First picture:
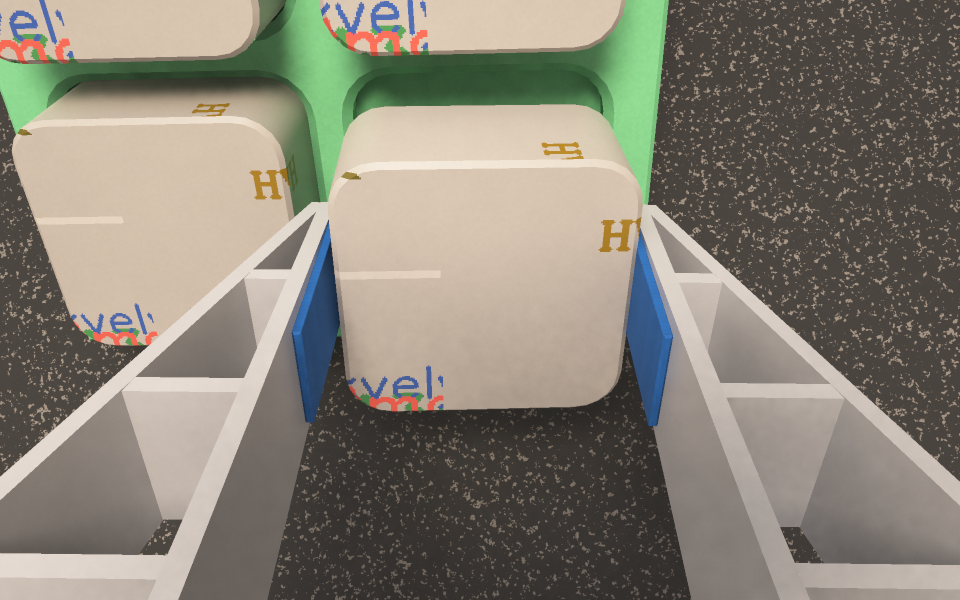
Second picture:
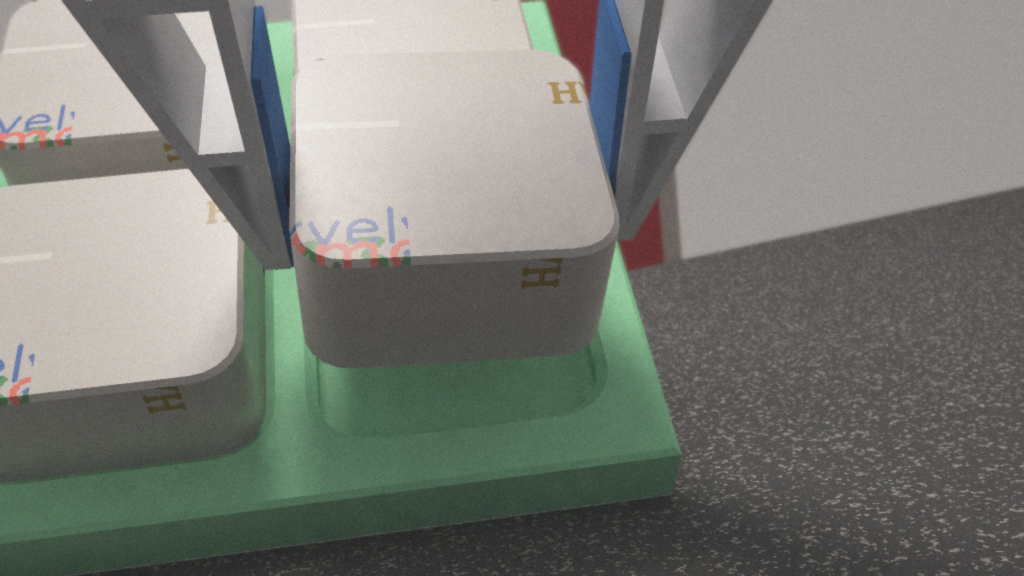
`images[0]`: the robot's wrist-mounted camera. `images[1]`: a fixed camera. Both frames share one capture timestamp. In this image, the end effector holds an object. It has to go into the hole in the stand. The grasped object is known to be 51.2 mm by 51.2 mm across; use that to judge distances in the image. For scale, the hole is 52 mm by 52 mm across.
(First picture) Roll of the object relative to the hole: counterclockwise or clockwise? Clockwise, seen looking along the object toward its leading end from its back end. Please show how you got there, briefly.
Across its leading end, its midline runs from [355, 229] to [600, 225]
Matched to the hole, that would run from [355, 232] to [601, 222]
So it's rolled about 2° clockwise
Answer: clockwise
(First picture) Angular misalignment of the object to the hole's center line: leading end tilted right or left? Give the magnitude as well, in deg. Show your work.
Leading end at [478, 227]
20 mm back along its center line: [483, 279]
If it were straight, that would be at [477, 279]
The difference has a component of 5.9 px right
At about 5.55 px/mm, that's 5.9 / 5.55 = 1.1 mm
Its back end leans asin(1.1 / 20) = 3° that way, so its leading end points left
Answer: left, 3°
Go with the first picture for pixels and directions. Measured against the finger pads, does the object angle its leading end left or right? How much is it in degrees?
left, 3°
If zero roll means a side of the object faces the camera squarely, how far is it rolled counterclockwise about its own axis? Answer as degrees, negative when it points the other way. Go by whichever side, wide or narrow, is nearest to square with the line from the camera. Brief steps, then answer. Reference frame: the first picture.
Across its leading end, its midline runs from [355, 229] to [600, 225]
Square to the camera, that would run from [356, 238] to [601, 215]
So it's rolled about 5° clockwise
Answer: -5
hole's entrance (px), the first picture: [479, 193]
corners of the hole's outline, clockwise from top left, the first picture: [346, 77], [607, 71], [593, 292], [371, 295]
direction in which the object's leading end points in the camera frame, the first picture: [-0.04, -0.55, 0.83]
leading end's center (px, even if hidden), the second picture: [444, 253]
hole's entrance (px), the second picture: [447, 308]
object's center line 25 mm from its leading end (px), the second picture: [447, 151]
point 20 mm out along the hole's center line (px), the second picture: [444, 237]
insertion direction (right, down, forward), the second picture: [-0.01, 0.65, 0.76]
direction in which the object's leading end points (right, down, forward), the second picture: [-0.06, 0.65, 0.76]
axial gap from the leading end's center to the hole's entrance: 15.7 mm
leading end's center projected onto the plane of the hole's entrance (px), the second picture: [447, 308]
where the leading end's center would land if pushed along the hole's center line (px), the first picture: [479, 193]
